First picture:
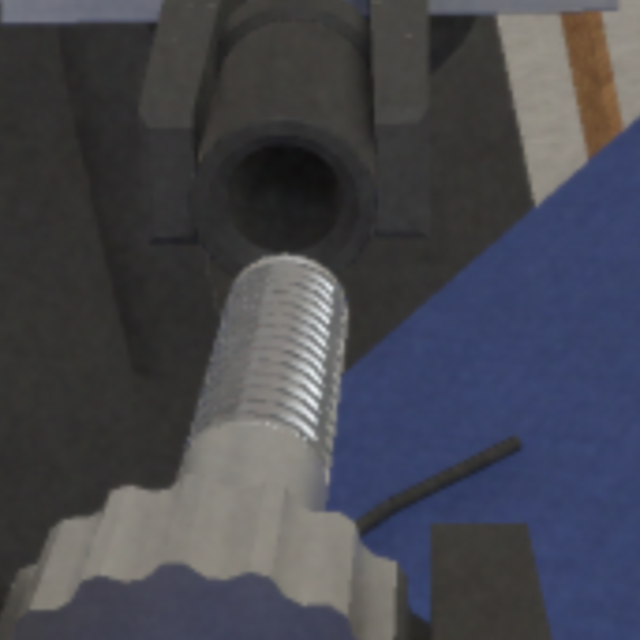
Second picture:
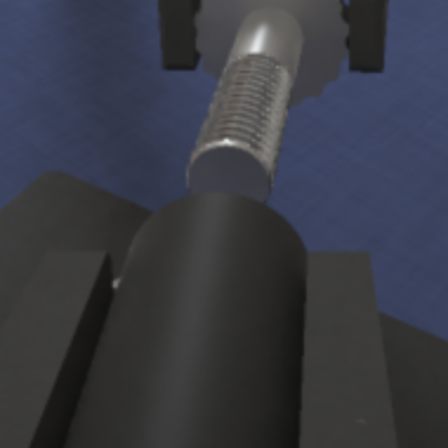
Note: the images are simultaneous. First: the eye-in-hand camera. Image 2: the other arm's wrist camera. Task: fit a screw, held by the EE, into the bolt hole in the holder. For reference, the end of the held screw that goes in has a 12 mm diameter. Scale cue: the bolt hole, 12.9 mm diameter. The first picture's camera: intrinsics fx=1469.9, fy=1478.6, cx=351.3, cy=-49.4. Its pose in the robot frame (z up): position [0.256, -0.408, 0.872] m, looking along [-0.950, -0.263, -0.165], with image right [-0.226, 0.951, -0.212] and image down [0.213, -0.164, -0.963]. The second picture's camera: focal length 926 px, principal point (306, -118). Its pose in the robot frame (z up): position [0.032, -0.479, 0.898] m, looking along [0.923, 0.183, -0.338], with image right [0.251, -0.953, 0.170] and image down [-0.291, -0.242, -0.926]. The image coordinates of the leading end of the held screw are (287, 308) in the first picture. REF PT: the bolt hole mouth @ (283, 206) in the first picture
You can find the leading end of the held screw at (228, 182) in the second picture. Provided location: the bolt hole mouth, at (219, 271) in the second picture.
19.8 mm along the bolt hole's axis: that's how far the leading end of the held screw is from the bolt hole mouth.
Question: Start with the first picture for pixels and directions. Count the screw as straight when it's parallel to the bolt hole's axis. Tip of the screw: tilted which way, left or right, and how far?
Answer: 3° to the right

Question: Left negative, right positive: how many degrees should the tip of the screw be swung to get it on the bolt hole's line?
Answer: -3°

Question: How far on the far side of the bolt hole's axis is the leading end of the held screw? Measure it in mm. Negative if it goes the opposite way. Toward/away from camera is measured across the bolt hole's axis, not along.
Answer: +1.3

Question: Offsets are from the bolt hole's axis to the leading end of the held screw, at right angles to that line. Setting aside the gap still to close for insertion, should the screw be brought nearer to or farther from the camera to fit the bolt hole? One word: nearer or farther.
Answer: nearer

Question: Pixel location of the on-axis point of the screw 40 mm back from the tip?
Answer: (231, 595)

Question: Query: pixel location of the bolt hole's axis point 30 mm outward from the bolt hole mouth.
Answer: (268, 351)

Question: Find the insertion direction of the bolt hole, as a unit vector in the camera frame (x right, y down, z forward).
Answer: [0.00, -0.26, 0.97]

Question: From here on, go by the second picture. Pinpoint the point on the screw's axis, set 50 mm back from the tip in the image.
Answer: (272, 30)

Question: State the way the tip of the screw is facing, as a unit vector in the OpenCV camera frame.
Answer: [-0.08, 0.25, -0.97]

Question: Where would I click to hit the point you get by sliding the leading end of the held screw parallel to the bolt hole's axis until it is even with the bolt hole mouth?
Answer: (209, 282)

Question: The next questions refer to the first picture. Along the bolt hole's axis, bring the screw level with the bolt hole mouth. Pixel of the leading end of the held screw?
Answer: (295, 217)

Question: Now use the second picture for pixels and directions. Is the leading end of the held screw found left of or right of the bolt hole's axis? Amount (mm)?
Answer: left, 0.9 mm

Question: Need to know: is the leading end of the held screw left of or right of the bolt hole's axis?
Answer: left
